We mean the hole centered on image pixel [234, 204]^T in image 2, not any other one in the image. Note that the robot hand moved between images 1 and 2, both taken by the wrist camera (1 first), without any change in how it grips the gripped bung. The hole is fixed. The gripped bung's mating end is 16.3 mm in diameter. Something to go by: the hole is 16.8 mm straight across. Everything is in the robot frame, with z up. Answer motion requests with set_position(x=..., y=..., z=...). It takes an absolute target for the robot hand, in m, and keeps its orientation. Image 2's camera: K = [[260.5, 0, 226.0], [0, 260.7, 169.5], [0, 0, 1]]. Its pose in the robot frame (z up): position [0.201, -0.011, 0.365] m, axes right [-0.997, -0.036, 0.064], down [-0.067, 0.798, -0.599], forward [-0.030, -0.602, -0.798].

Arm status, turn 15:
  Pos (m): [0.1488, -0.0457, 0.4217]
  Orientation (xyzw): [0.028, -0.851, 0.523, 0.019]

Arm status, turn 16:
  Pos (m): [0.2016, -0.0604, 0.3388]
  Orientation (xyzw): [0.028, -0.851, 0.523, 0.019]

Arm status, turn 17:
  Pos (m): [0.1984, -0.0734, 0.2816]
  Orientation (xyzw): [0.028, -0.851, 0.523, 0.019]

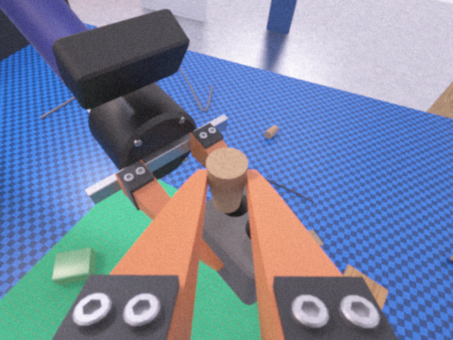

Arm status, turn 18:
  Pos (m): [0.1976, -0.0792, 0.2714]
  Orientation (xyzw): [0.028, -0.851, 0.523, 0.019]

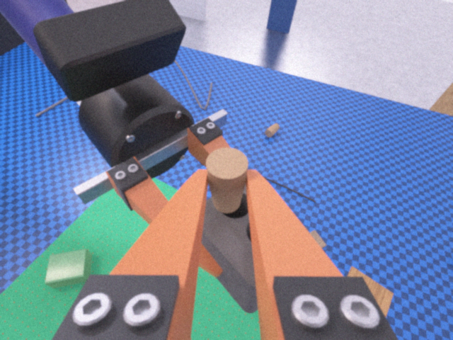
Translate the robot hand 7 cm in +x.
set_position(x=0.2676, y=-0.0792, z=0.2714)

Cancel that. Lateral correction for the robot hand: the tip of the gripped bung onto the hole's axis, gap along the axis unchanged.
set_position(x=0.1935, y=-0.0813, z=0.2715)
